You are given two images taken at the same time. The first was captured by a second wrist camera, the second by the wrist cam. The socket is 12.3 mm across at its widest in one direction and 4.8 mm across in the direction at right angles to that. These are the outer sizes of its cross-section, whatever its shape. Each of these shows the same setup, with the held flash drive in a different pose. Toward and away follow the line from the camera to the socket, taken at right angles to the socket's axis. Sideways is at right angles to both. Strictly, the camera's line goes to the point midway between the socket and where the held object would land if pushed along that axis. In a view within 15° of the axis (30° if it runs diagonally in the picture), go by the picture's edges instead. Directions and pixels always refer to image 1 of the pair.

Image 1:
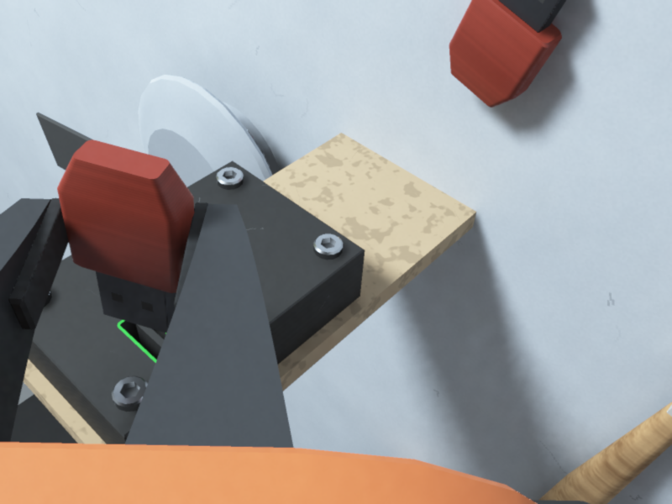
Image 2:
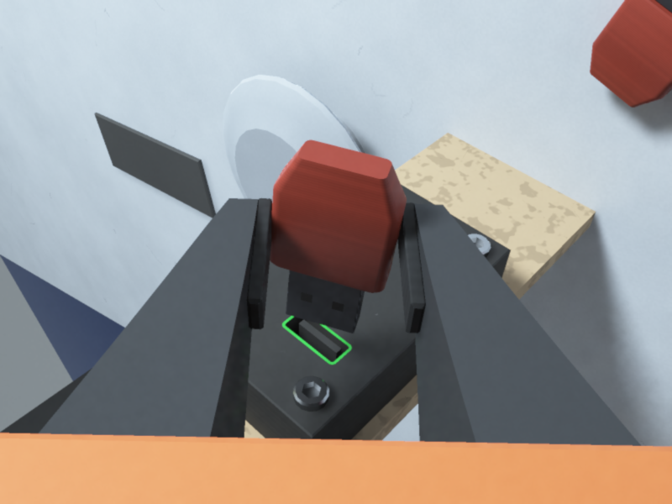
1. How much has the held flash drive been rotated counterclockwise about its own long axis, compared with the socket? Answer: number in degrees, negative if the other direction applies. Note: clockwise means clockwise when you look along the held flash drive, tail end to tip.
27
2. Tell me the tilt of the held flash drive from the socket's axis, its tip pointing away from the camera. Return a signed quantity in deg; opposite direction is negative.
-1
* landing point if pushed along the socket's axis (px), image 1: [151, 351]
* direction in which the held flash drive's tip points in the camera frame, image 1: [-0.11, 0.72, 0.68]

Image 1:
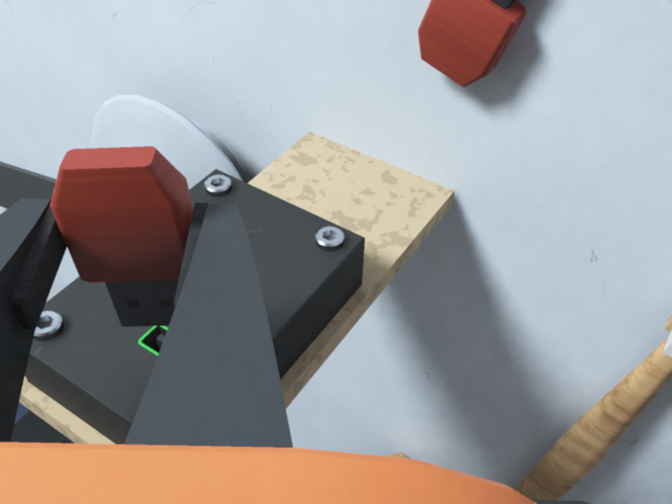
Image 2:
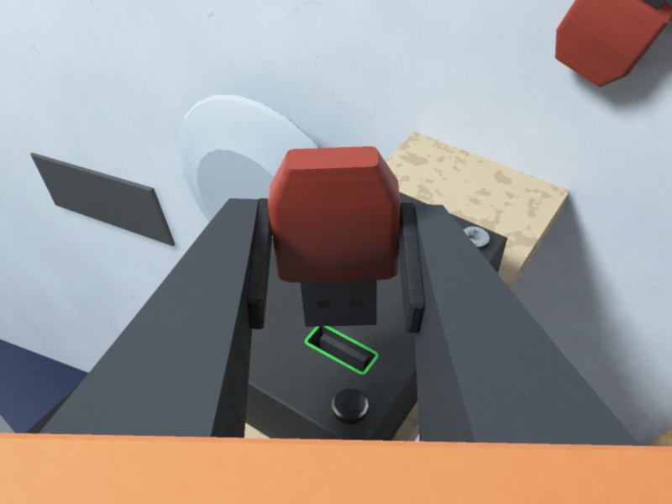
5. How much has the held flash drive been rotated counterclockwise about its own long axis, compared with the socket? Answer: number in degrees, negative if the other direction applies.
33
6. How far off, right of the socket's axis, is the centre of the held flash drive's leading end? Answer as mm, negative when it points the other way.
-1.0
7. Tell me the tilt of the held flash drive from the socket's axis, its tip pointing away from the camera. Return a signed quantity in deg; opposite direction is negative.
-4
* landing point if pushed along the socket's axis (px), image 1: [169, 357]
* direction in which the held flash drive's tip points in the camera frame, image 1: [0.04, 0.74, 0.67]

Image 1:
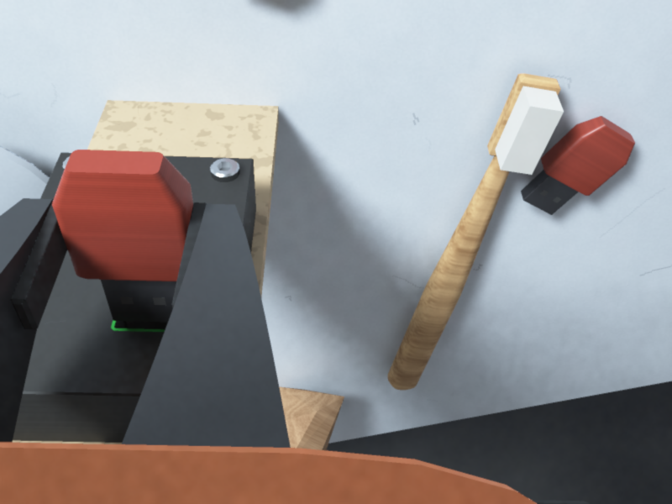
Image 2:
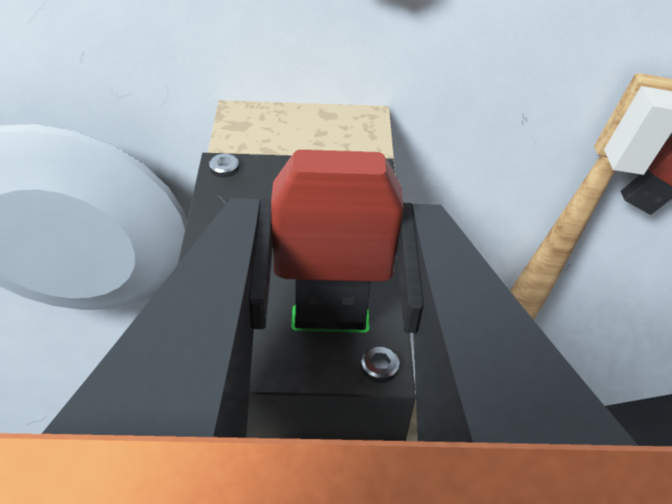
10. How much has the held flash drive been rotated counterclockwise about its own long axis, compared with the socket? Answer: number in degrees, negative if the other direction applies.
0
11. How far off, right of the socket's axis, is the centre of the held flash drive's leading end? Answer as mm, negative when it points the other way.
0.0
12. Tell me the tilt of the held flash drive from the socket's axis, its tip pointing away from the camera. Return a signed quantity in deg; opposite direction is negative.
0
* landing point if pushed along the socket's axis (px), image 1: [152, 318]
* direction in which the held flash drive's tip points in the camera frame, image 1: [-0.04, 0.70, 0.72]

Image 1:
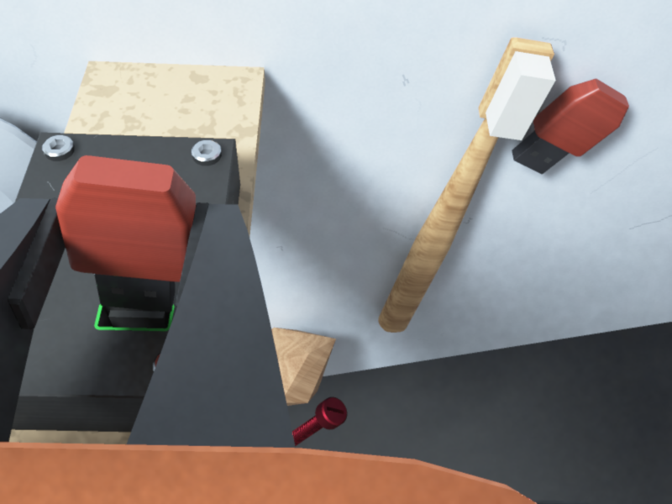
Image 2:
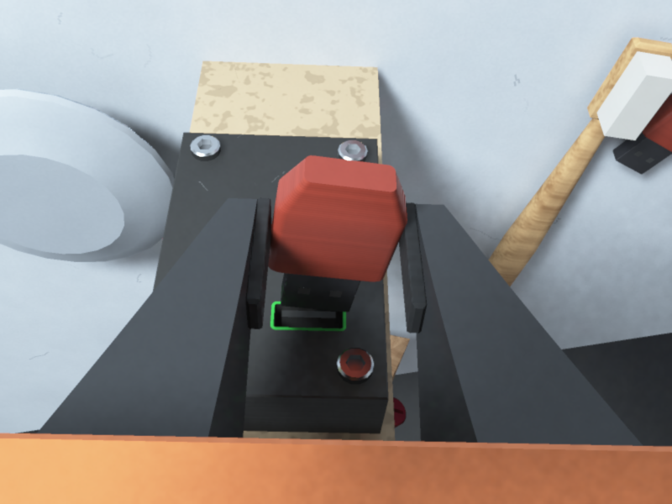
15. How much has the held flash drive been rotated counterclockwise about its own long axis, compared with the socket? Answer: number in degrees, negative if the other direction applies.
0
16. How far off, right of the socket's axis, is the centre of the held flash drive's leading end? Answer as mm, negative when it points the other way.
1.6
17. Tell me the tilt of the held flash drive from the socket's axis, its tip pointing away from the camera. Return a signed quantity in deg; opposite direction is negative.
4
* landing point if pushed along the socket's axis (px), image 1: [142, 309]
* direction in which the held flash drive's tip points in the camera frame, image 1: [-0.17, 0.58, 0.80]

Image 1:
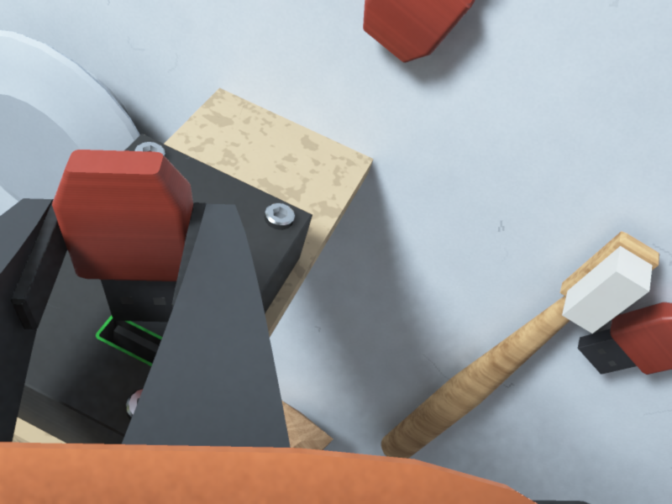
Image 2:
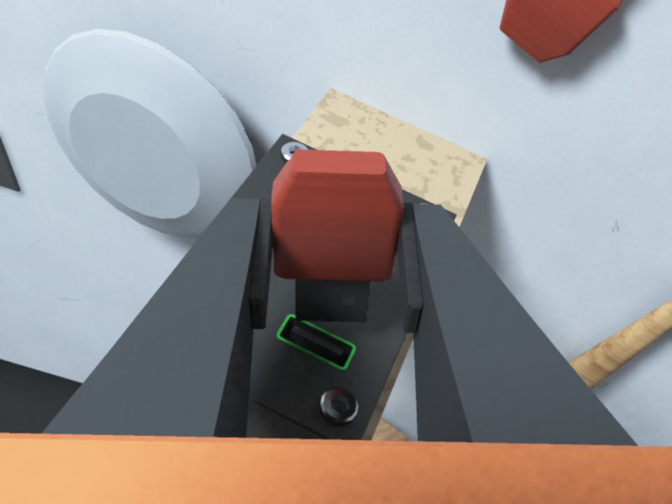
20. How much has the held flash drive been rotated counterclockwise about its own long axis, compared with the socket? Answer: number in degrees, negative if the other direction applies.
22
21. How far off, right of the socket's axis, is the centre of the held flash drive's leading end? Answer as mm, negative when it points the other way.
2.2
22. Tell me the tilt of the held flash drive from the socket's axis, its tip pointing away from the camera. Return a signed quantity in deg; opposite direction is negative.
-6
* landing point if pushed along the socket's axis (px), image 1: [150, 324]
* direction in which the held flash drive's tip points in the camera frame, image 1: [-0.04, 0.70, 0.72]
